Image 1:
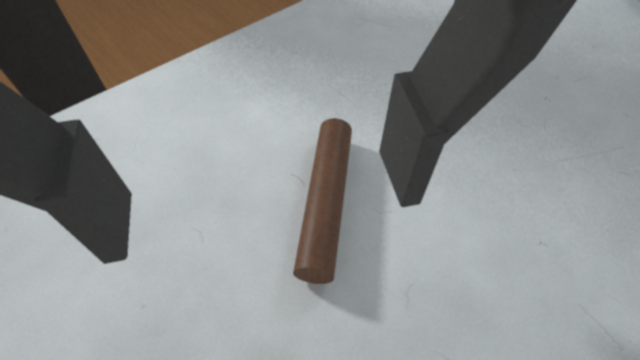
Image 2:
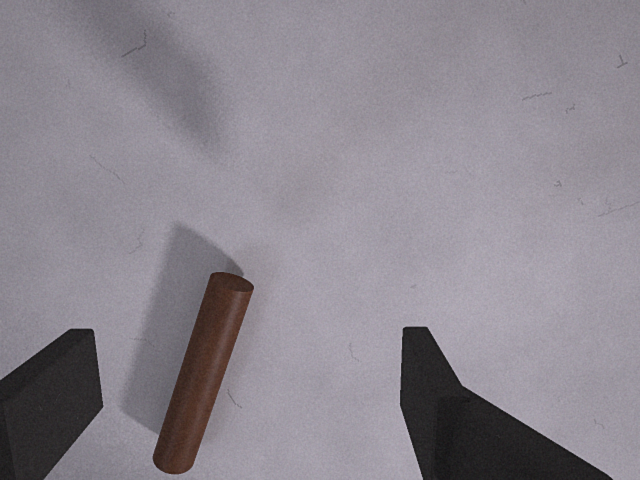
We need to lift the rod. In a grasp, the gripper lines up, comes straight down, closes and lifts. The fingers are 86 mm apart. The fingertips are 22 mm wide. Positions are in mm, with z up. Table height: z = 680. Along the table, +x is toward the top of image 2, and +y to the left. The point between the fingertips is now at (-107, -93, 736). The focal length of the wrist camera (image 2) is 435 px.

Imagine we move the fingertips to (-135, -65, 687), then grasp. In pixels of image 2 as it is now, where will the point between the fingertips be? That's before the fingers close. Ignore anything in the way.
(202, 372)

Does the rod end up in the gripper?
Yes.
